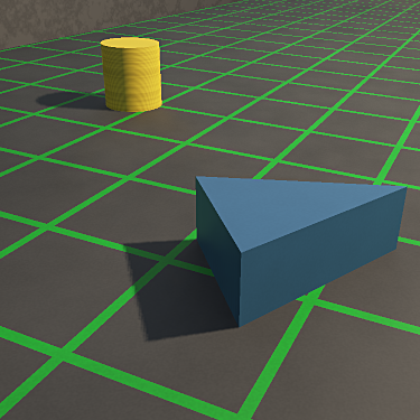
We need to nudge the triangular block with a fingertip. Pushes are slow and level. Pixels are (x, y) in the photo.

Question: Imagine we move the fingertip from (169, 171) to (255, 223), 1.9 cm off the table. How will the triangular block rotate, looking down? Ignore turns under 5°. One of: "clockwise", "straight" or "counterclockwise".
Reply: counterclockwise
